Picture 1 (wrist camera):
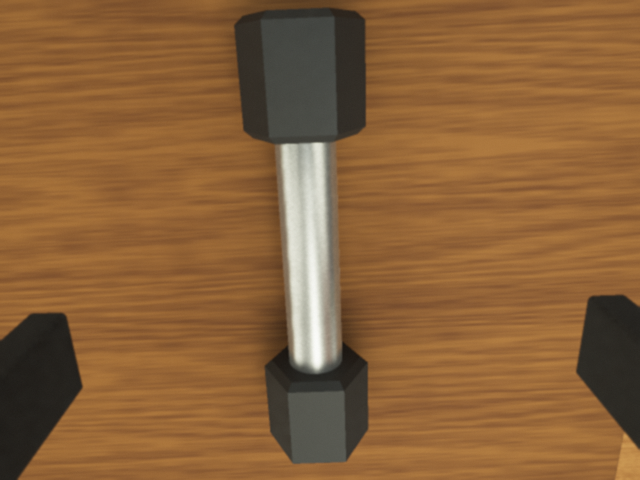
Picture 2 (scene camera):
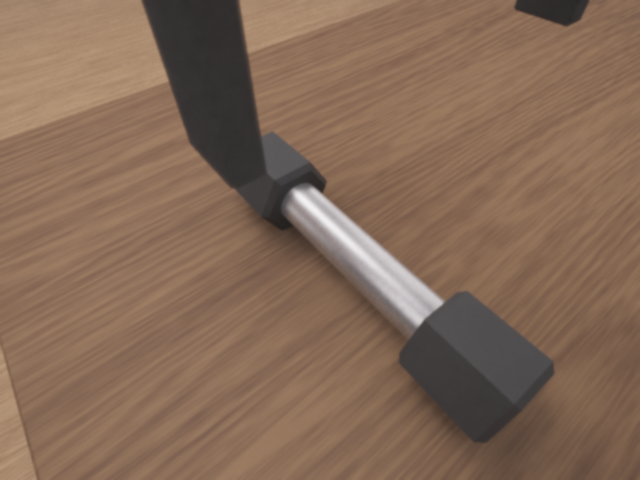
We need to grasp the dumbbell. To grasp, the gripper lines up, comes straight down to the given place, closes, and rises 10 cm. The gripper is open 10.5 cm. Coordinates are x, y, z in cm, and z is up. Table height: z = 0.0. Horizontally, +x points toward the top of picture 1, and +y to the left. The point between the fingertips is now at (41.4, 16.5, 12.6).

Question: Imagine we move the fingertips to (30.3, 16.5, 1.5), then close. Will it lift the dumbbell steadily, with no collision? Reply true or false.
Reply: false

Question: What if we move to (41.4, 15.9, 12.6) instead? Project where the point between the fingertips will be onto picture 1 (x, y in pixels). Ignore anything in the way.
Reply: (356, 343)

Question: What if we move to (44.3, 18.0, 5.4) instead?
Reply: (277, 147)

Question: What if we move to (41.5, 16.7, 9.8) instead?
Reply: (318, 283)

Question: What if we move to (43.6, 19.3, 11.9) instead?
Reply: (192, 232)

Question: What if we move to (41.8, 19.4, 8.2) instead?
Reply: (224, 250)

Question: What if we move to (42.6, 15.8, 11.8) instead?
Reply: (358, 277)

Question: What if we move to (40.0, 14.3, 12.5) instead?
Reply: (428, 398)

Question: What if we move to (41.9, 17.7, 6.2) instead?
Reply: (288, 225)
